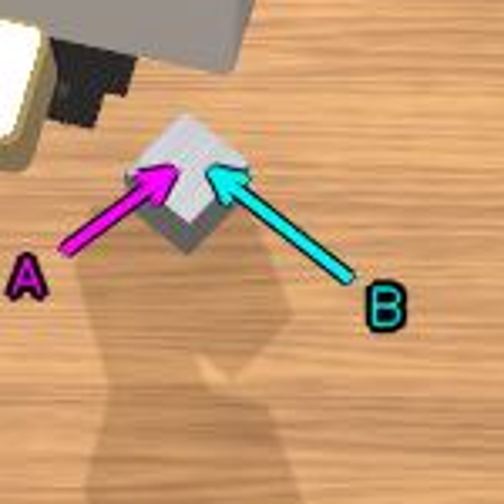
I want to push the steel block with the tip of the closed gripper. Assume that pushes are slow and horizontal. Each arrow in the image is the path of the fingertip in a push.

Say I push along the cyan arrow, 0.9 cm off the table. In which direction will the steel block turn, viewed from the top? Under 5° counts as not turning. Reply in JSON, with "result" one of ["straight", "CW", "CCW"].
{"result": "CCW"}
